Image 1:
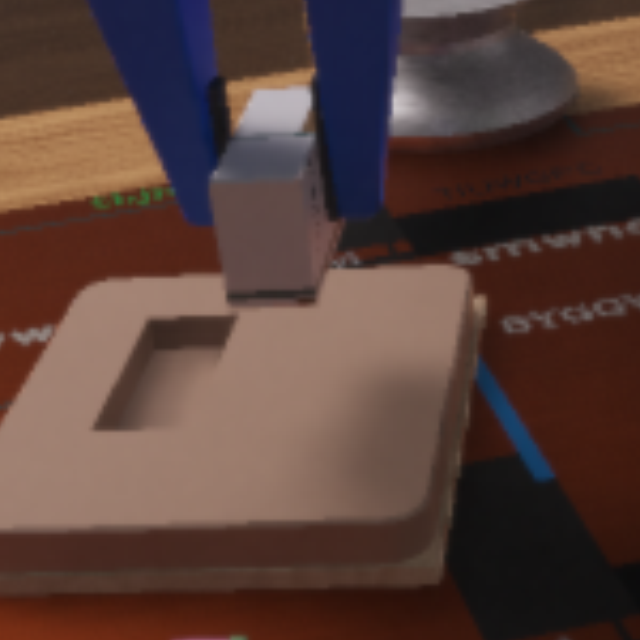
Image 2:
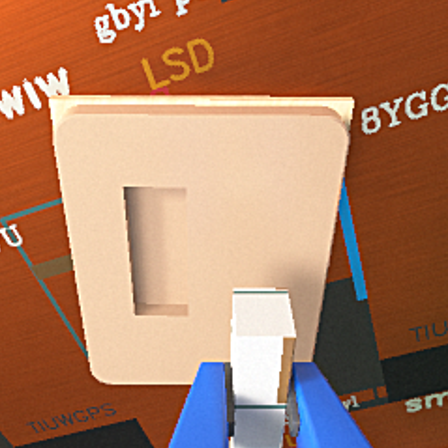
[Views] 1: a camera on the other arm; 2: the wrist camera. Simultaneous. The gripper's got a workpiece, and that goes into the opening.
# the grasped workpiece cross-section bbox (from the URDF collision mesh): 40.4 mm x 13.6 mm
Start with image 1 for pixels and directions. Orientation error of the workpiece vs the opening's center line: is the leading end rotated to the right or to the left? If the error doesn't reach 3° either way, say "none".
none

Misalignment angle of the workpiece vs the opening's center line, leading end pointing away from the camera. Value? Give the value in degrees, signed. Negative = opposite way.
0.0

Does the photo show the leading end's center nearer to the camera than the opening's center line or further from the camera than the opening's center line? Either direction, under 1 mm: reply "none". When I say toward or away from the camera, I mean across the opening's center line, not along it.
Nearer

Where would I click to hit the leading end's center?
[293, 255]

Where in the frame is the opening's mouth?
[168, 369]

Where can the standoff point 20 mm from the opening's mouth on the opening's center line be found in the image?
[148, 262]

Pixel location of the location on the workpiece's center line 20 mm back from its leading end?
[275, 132]

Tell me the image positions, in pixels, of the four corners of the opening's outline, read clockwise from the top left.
[148, 317], [239, 314], [191, 428], [90, 431]

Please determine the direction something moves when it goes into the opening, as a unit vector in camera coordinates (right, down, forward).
[0.08, 0.82, 0.57]

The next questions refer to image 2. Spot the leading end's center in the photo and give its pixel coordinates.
[255, 347]

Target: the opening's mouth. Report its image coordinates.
[158, 256]

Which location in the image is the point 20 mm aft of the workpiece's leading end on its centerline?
[260, 399]

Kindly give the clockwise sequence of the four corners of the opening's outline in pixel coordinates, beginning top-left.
[123, 186], [186, 187], [188, 316], [134, 315]

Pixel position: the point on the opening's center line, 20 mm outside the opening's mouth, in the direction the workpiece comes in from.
[154, 296]

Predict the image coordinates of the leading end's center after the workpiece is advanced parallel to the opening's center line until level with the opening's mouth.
[250, 293]

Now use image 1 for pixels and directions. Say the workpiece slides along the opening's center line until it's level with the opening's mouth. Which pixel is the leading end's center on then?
[313, 399]
